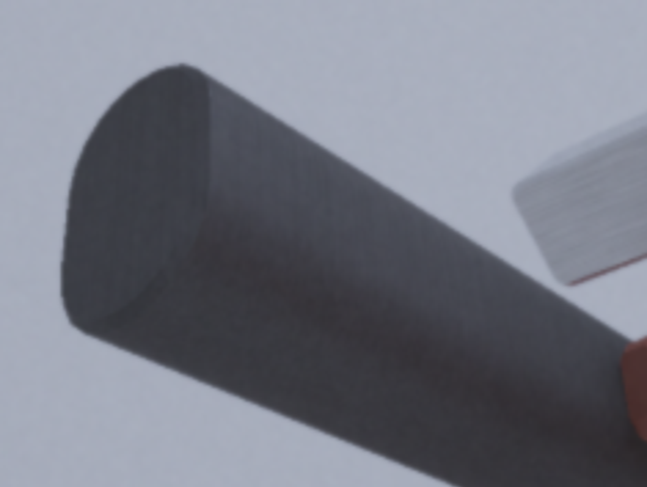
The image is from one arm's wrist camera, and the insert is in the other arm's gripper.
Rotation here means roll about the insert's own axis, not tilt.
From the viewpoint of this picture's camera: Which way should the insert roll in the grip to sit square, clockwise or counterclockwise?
Clockwise

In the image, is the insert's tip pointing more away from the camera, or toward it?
Toward

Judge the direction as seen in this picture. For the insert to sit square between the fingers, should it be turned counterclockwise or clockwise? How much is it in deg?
6° clockwise
